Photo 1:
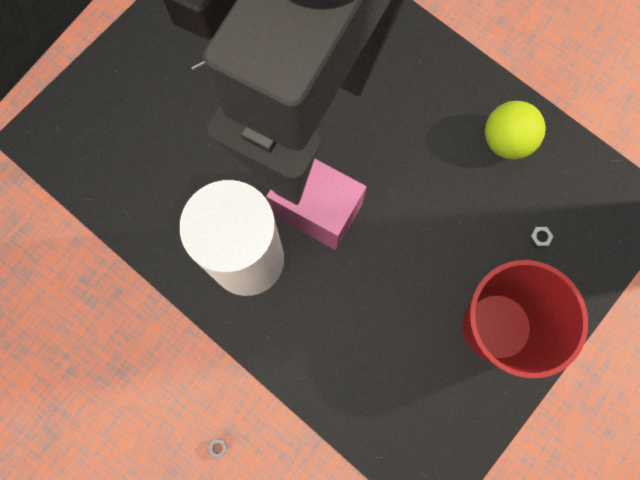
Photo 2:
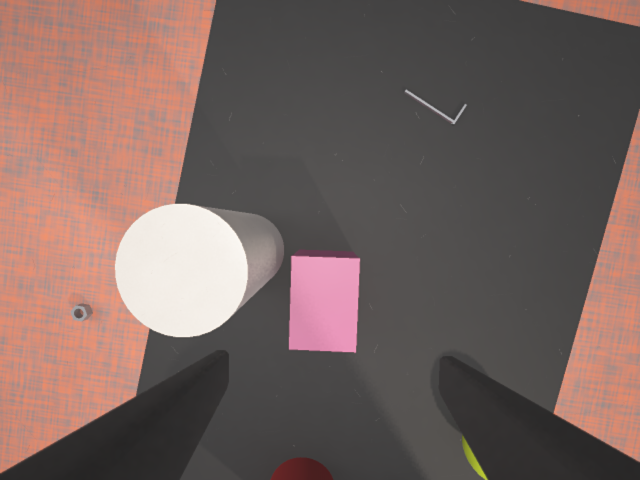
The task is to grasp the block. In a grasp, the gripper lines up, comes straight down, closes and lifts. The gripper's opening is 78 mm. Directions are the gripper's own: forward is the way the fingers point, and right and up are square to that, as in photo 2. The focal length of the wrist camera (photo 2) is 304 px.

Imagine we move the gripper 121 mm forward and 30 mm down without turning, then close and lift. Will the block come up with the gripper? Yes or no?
Yes

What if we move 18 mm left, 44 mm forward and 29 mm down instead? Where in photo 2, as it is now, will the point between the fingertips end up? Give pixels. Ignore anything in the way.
(296, 383)

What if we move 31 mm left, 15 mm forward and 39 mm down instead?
(257, 440)
